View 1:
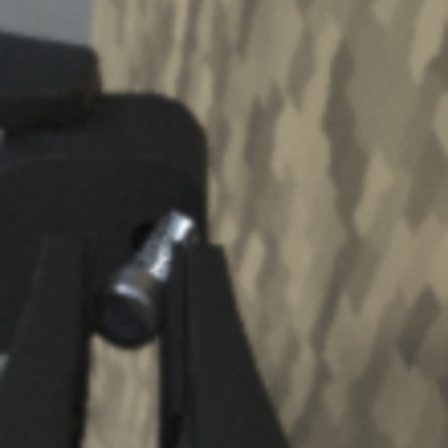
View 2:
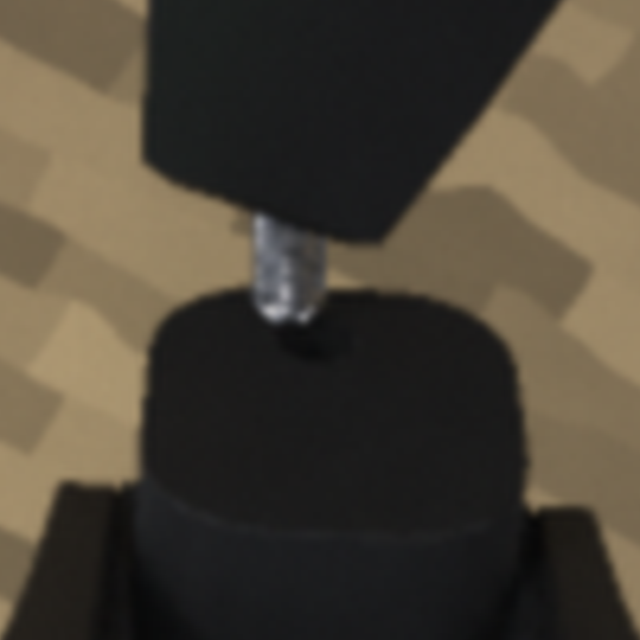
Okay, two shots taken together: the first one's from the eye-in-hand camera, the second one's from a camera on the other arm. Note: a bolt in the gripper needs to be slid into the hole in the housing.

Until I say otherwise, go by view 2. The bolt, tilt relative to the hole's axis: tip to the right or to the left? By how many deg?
2 degrees right

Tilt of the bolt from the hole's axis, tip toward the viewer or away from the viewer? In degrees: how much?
15 degrees away

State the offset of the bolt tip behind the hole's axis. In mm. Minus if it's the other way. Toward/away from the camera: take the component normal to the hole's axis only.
3

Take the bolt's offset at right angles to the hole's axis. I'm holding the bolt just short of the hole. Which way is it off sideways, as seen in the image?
Left.
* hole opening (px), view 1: x=152, y=241
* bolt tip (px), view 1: x=178, y=232
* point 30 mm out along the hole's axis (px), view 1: x=140, y=391
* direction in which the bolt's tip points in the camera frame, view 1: [0.40, -0.42, 0.81]
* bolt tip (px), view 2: x=288, y=294
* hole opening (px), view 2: x=315, y=339
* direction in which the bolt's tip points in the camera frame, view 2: [0.05, 0.62, 0.78]
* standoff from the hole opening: 1 mm
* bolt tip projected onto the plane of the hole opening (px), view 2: x=287, y=312
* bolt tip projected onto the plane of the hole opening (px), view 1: x=178, y=226

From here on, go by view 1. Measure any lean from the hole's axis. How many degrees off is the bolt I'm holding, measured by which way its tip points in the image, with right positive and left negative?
15°

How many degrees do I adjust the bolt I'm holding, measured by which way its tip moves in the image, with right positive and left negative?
-15°

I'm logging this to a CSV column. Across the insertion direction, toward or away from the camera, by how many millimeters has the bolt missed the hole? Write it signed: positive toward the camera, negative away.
2

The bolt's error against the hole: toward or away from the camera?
Toward
